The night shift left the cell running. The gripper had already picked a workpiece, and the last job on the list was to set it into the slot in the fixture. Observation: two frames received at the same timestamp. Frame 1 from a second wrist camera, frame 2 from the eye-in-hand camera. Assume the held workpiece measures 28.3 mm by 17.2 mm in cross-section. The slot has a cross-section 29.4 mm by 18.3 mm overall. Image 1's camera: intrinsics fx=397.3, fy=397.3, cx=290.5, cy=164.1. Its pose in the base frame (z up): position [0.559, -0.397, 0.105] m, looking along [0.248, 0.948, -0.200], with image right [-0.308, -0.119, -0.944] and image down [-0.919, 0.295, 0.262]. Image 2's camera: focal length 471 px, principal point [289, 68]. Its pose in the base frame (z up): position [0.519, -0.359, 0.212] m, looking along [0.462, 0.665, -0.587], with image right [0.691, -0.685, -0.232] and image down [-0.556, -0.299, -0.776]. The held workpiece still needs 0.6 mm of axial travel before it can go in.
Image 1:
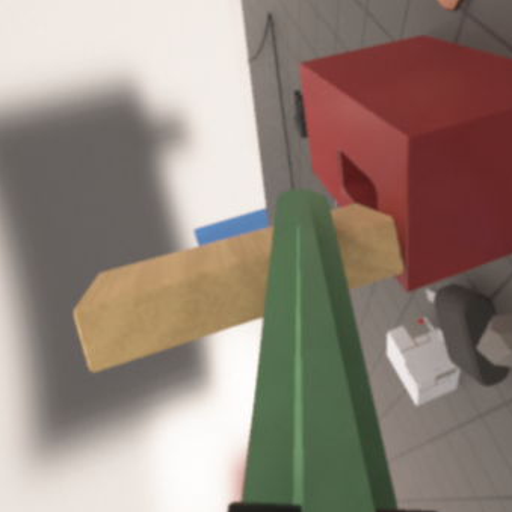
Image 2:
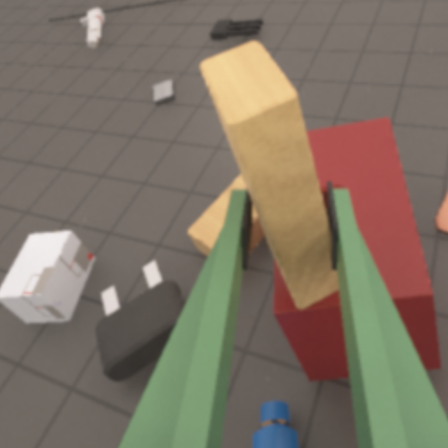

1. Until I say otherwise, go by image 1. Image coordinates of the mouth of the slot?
[355, 188]
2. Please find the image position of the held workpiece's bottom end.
[378, 234]
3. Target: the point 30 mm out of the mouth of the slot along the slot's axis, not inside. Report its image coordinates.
[273, 213]
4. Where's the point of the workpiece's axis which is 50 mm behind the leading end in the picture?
[224, 279]
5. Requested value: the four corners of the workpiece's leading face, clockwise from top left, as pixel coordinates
[357, 204], [394, 218], [404, 271], [365, 247]
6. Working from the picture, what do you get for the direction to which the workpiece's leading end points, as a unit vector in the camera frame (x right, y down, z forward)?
[0.95, -0.23, 0.22]
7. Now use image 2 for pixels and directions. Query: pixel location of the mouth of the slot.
[323, 221]
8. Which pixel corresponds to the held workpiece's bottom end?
[304, 264]
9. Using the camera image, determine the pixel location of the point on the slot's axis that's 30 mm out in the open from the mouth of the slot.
[306, 169]
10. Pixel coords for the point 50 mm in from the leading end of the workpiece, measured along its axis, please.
[274, 171]
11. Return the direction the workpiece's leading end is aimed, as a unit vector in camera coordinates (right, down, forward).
[0.19, 0.78, 0.59]
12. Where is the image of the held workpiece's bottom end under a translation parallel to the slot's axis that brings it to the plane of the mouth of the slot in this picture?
[305, 265]
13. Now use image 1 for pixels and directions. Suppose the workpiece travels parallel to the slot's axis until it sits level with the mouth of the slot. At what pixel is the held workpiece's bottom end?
[380, 234]
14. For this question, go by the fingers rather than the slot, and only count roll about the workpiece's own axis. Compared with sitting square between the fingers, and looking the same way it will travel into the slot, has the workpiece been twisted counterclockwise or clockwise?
counterclockwise
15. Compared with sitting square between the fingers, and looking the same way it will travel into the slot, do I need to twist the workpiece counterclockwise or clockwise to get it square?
clockwise
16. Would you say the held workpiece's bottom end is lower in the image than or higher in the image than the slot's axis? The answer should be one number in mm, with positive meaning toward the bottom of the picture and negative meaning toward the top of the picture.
16.6
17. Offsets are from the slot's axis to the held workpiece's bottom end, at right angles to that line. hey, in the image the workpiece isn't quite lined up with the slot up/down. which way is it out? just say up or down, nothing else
down
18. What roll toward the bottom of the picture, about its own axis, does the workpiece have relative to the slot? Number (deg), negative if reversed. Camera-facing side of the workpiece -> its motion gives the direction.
-23
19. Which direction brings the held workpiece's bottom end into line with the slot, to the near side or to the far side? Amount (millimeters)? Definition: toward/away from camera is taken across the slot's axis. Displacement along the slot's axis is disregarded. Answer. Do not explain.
far side, 8.2 mm
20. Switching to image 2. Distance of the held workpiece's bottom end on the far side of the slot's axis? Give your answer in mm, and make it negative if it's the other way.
-14.4
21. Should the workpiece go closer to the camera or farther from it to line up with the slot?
Farther
